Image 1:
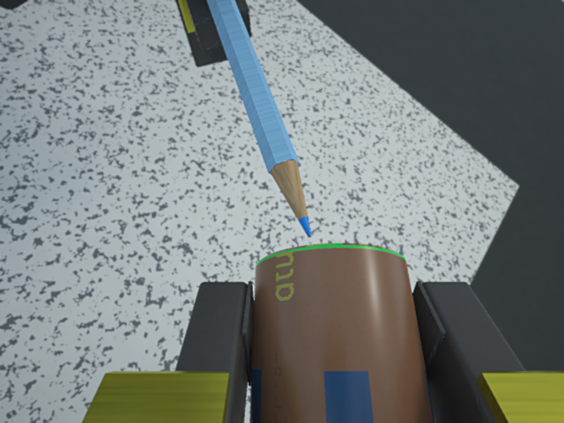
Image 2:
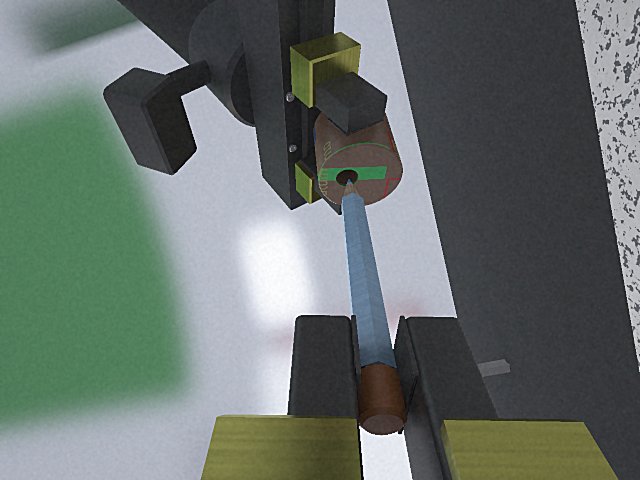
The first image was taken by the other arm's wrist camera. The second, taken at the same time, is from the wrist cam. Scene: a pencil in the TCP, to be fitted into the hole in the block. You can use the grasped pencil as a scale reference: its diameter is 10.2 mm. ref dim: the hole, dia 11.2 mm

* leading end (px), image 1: (310, 237)
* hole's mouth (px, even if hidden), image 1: (327, 259)
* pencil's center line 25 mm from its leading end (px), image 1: (281, 161)
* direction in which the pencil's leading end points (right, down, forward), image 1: [0.32, 0.89, -0.33]
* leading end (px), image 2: (348, 180)
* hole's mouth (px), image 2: (347, 177)
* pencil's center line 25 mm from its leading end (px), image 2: (352, 206)
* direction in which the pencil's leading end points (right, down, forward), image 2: [0.01, -0.57, 0.82]
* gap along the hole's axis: 6 mm
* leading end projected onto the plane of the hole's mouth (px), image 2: (347, 171)
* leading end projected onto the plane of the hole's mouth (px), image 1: (310, 259)
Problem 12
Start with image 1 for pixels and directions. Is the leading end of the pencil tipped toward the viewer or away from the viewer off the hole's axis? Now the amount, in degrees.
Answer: 7° away
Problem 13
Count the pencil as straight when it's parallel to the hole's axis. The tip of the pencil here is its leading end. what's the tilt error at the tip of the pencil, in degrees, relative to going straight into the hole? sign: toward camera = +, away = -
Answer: -7°
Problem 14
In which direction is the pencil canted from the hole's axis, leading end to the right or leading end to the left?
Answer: right
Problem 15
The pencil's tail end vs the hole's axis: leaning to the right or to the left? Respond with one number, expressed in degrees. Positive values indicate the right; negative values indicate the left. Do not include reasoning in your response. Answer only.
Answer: -18
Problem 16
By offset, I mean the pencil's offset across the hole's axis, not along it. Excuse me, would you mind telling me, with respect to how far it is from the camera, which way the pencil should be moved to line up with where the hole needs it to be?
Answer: Farther from the camera
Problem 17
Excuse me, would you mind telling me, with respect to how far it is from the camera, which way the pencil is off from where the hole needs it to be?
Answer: Too near the camera
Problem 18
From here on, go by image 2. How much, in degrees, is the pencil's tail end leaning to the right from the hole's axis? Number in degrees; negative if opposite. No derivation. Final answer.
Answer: -1
